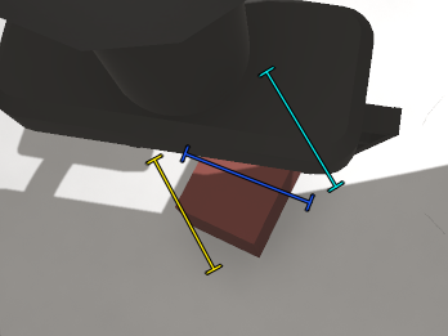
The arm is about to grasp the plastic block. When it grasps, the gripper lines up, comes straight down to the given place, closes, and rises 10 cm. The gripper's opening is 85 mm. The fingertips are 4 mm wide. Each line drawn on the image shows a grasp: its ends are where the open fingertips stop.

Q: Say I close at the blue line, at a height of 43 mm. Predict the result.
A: It's held firmly, and lifts cleanly.
